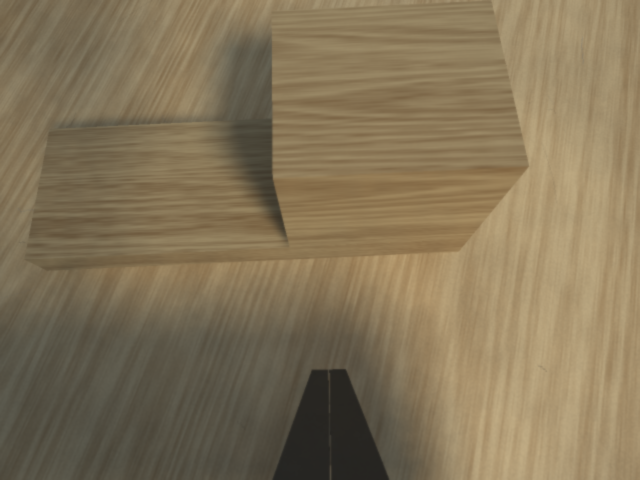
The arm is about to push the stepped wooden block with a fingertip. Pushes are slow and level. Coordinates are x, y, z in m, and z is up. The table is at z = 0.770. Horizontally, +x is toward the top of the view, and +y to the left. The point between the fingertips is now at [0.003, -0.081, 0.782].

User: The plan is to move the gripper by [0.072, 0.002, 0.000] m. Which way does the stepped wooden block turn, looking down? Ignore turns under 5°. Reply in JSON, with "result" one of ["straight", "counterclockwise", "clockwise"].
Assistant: {"result": "straight"}

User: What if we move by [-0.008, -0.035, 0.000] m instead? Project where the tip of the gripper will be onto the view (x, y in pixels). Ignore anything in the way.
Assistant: [438, 403]

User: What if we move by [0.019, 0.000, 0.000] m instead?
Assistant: [328, 321]

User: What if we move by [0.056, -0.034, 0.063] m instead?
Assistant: [470, 117]

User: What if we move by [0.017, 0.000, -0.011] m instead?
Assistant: [328, 330]
